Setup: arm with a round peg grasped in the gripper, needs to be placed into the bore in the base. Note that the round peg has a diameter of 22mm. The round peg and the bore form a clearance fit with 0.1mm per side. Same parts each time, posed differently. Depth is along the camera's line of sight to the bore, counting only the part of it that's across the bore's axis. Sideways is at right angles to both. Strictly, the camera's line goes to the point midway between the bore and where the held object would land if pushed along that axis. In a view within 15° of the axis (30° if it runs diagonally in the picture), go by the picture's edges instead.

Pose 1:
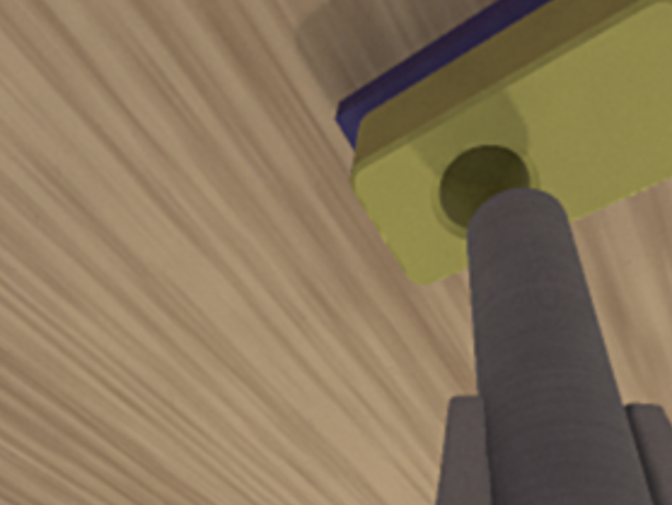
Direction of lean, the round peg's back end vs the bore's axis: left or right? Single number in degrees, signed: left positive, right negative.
0
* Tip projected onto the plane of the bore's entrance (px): x=508, y=190

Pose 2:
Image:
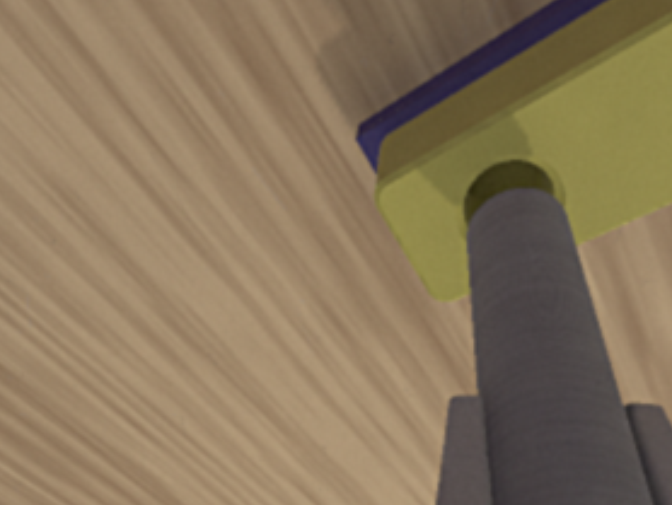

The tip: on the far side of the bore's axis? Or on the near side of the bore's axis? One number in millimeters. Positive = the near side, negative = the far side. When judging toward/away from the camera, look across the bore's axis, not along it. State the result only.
2.5

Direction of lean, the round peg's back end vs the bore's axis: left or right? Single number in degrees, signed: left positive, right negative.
1
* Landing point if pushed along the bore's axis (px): x=508, y=199

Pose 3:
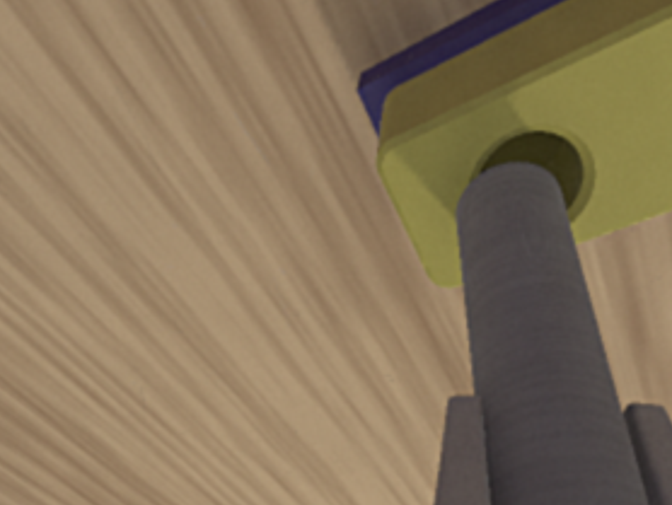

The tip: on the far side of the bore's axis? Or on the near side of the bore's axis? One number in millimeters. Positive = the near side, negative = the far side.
-1.1

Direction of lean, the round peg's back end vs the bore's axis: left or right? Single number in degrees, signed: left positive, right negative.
0
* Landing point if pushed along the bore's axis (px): x=506, y=200
